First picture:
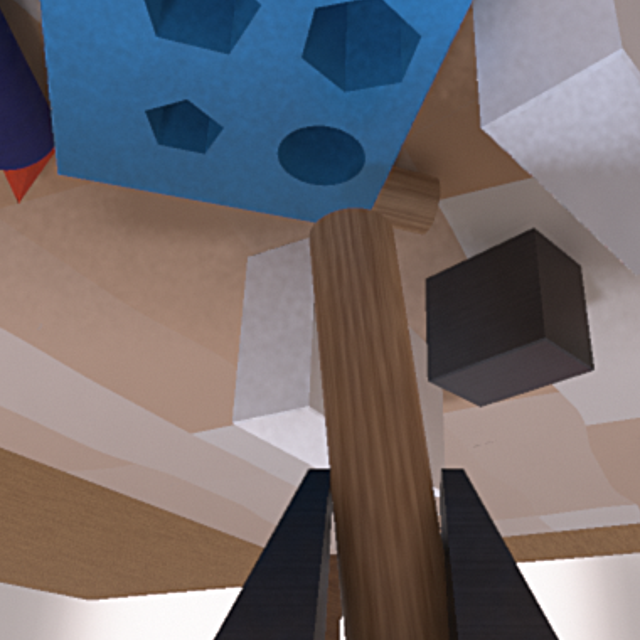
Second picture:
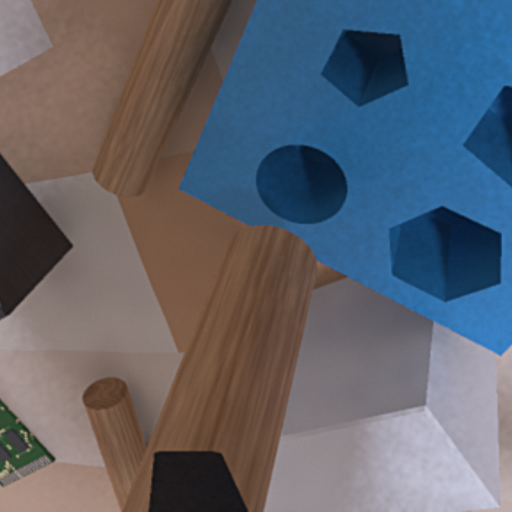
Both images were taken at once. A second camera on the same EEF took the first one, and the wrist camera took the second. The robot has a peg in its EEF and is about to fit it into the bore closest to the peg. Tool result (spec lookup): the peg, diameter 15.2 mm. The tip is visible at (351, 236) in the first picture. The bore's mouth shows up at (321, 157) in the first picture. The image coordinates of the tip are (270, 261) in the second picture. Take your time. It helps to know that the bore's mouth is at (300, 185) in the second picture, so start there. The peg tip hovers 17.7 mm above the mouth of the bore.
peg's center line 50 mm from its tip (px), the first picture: (383, 501)
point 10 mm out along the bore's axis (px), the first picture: (319, 199)
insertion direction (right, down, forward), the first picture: [0.00, -0.90, 0.43]
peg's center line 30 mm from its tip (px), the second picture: (226, 401)
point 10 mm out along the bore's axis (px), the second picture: (288, 210)
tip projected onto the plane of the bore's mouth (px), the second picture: (293, 211)
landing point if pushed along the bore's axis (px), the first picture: (353, 159)
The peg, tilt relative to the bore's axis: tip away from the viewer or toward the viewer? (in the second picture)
toward
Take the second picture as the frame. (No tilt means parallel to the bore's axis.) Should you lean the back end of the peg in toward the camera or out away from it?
toward
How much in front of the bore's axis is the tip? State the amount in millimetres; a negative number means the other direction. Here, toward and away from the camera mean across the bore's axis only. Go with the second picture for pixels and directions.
-6
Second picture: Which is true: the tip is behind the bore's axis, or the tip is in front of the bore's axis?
behind
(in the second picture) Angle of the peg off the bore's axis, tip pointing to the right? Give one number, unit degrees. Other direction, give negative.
-5
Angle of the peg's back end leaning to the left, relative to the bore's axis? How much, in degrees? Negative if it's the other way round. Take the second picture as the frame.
-5
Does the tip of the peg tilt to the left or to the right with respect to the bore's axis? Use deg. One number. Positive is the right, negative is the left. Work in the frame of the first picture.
-6
